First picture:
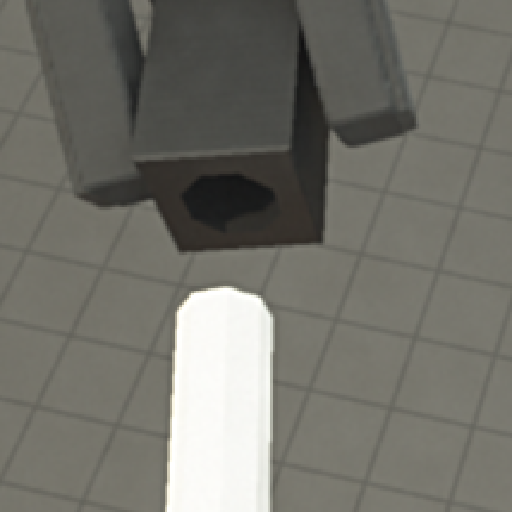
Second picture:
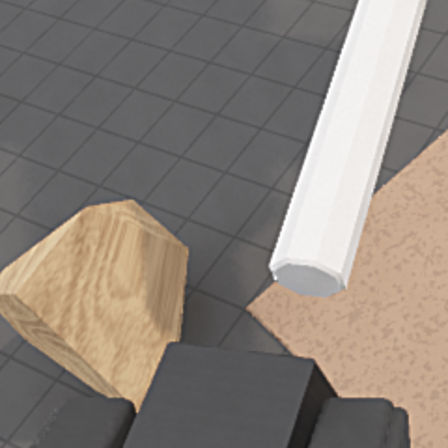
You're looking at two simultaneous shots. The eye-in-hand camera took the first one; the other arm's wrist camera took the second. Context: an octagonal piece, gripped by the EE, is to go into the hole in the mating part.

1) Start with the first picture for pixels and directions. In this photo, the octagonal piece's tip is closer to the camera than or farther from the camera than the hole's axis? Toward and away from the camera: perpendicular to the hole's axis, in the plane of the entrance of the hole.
farther
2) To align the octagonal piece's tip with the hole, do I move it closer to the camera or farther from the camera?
closer
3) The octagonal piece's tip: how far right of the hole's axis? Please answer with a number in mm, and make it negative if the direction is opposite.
0.5
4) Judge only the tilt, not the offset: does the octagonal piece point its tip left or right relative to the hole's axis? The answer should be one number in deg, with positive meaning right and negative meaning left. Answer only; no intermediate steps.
-3
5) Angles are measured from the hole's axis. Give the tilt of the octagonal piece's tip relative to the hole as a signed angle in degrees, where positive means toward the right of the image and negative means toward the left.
-3°
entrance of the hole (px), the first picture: [231, 204]
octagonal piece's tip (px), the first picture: [225, 311]
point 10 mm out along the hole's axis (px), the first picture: [225, 270]
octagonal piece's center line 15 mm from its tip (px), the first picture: [221, 421]
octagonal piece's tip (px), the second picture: [306, 280]
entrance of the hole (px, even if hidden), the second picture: [266, 380]
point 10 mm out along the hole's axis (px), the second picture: [292, 308]
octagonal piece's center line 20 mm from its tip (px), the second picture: [344, 160]
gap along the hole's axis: 14.8 mm
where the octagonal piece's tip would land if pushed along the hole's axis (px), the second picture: [270, 385]
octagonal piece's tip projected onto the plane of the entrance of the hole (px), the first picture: [235, 212]
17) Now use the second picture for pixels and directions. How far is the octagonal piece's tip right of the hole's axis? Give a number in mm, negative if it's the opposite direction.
0.6
